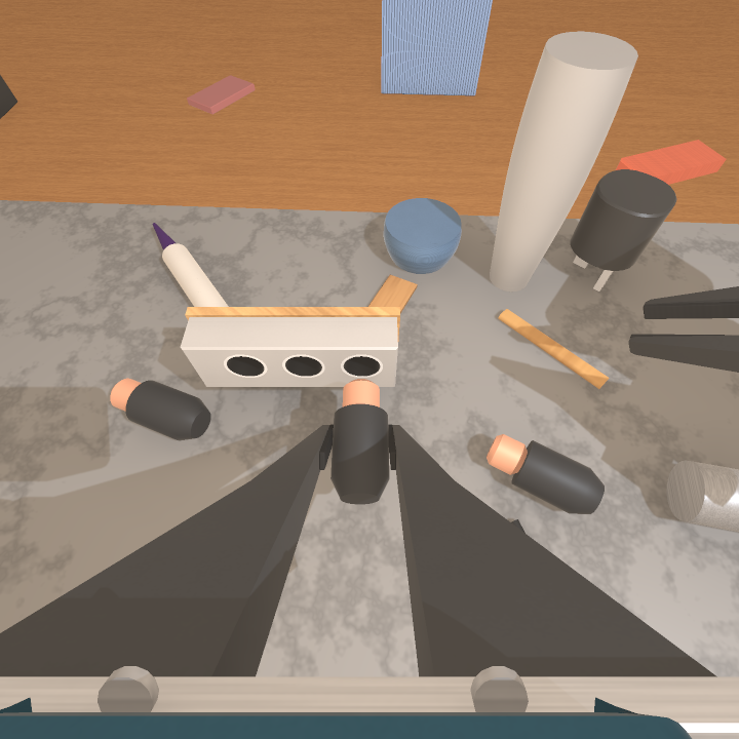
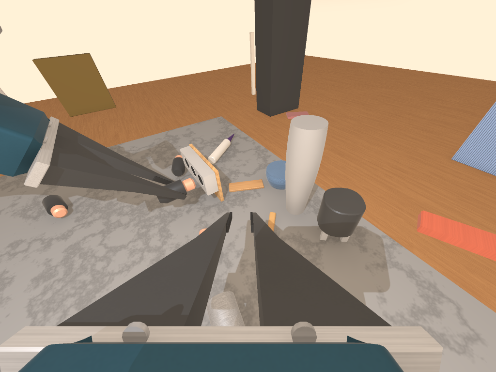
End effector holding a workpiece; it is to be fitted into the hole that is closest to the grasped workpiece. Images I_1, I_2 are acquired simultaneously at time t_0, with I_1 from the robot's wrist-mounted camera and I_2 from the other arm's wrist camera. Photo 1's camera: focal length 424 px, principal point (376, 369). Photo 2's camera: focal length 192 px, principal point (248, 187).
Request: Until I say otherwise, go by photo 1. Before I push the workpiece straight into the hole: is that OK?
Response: Yes. It's lined up and straight, so slide it straight in.
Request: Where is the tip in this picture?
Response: (361, 385)
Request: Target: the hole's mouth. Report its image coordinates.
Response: (361, 366)
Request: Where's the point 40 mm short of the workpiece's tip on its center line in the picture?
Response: (360, 483)
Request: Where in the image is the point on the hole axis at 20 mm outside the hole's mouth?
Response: (360, 409)
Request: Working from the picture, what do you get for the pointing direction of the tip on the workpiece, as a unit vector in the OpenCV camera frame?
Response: [-0.01, -0.84, 0.54]
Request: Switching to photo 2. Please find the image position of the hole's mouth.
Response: (200, 179)
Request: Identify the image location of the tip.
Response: (193, 182)
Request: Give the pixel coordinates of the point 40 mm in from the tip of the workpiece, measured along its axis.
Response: (162, 196)
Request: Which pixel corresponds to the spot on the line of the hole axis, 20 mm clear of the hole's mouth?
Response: (185, 186)
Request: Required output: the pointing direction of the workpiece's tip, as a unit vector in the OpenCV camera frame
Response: [0.82, -0.41, 0.40]
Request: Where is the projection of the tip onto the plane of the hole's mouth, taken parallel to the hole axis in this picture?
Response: (200, 179)
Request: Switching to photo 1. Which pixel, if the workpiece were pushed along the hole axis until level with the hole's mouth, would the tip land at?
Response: (361, 366)
